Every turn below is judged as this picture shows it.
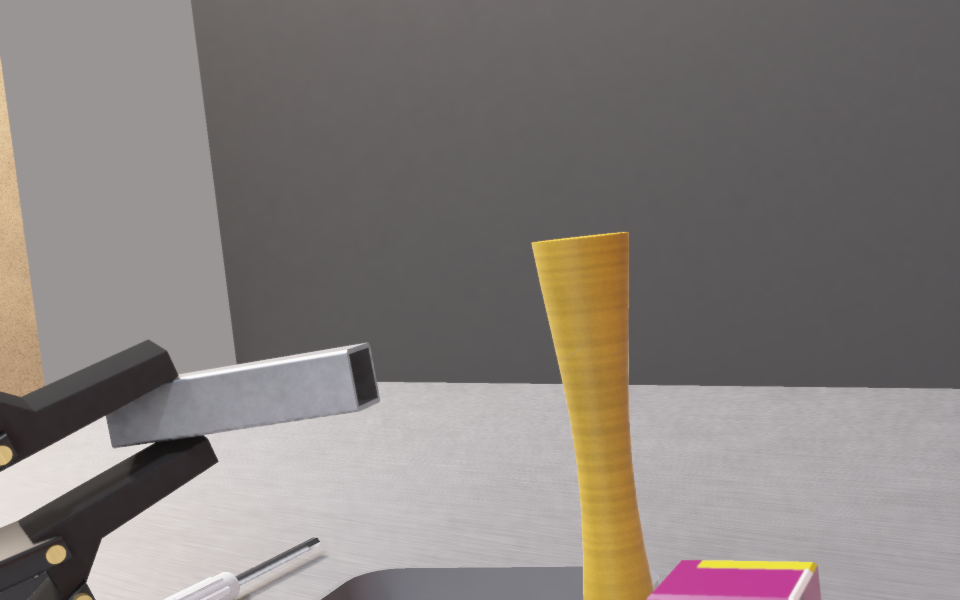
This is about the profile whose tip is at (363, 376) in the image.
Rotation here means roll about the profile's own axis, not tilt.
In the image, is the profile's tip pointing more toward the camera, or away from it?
Toward

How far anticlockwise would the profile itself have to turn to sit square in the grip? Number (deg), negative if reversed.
22
